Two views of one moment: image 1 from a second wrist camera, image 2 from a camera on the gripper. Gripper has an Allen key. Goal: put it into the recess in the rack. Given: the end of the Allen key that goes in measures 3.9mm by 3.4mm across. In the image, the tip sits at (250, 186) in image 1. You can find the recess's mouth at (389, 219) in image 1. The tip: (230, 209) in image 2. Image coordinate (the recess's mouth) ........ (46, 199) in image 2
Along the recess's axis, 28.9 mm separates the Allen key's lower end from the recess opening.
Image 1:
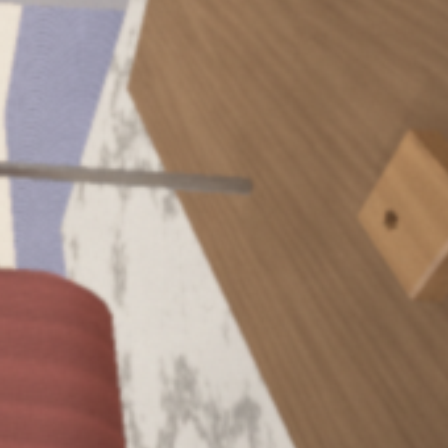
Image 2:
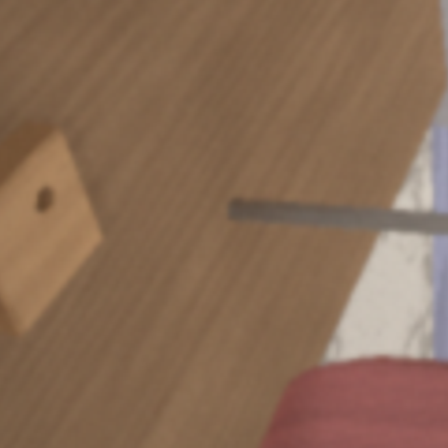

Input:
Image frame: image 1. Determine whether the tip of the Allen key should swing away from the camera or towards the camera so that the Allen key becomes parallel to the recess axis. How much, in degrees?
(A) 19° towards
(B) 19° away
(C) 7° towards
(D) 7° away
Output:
D

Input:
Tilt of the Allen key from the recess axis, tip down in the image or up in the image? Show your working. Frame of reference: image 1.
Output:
Tip at (250, 186)
50 mm back along its center line: (24, 170)
If it were straight, that would be at (27, 176)
The difference has a component of 6.2 px up in the image
At about 4.47 px/mm, that's 6.2 / 4.47 = 1.4 mm
Its tail end leans asin(1.4 / 50) = 2° that way, so its tip points down in the image
So: Down

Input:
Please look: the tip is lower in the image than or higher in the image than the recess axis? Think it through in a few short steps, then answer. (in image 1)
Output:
Tip at (250, 186), recess at (389, 219)
Gap along the axis ≈ 28.9 mm
Pushed straight in, it lands at (376, 191)
Its miss has a component of 27.5 px up in the image
Scale that way ≈ 4.57 px/mm
Offset = 27.5 / 4.57 = 6.0 mm
So: Higher

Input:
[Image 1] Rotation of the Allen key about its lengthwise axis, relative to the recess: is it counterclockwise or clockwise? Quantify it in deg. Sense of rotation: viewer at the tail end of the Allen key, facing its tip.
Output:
Can't tell exactly from this view: probably between 17° clockwise and 19° counterclockwise. A closer look or another angle would help.

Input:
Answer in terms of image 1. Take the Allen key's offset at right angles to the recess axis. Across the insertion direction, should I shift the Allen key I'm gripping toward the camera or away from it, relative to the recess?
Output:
I should shift it toward the camera.

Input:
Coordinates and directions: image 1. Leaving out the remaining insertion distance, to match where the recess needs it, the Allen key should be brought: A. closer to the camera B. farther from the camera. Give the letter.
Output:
A
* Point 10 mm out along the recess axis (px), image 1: (344, 217)
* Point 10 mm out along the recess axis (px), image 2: (101, 210)
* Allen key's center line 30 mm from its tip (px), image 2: (405, 221)
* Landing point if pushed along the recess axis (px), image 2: (74, 179)

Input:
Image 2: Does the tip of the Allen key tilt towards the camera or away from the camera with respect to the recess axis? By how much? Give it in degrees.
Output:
Towards, 1°

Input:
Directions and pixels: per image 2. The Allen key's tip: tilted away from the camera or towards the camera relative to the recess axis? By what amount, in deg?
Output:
Towards, 1°

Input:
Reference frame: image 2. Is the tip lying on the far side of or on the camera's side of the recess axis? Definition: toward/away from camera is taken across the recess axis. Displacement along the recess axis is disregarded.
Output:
Far side

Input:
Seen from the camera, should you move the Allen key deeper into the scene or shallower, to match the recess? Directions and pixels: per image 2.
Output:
Shallower
